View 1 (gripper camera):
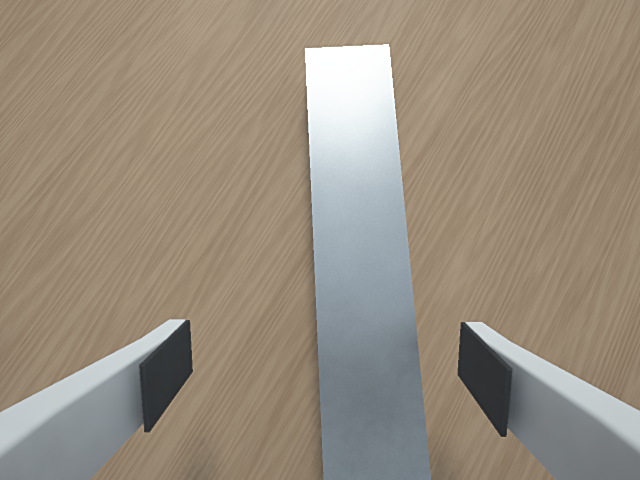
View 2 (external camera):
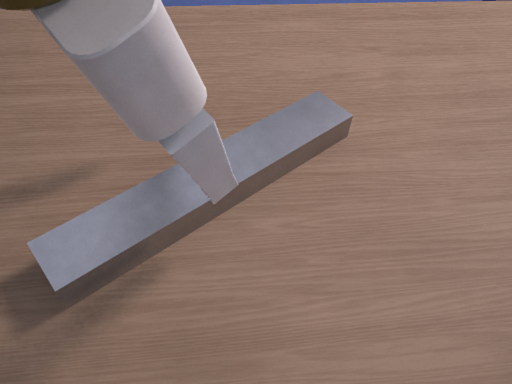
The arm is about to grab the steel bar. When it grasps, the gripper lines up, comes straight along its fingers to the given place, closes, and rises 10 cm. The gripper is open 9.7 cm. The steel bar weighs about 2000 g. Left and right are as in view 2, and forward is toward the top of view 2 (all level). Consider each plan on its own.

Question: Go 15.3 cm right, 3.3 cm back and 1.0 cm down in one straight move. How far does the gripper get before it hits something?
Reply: All the way

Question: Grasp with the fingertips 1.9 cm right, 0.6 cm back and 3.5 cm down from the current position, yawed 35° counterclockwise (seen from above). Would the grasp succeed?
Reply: No

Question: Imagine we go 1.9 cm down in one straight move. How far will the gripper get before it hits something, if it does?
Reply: All the way
